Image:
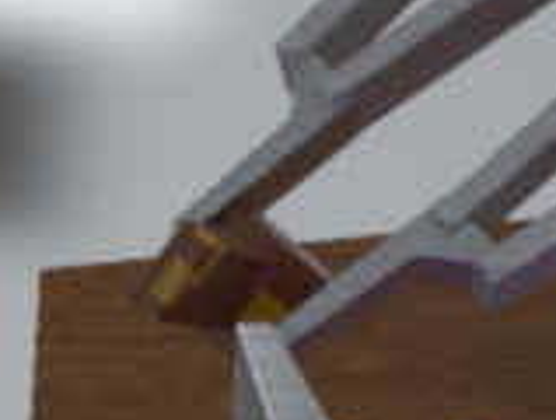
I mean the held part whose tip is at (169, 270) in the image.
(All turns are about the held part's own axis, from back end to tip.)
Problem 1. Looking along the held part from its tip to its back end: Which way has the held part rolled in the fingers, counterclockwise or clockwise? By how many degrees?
Counterclockwise, 8°
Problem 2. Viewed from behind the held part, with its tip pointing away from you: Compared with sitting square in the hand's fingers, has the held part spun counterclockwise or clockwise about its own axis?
Clockwise
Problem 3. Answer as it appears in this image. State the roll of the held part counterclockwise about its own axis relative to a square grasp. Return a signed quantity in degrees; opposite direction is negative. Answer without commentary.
8
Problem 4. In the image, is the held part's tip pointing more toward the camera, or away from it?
Toward
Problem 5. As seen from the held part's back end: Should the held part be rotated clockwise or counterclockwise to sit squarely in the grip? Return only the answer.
Counterclockwise
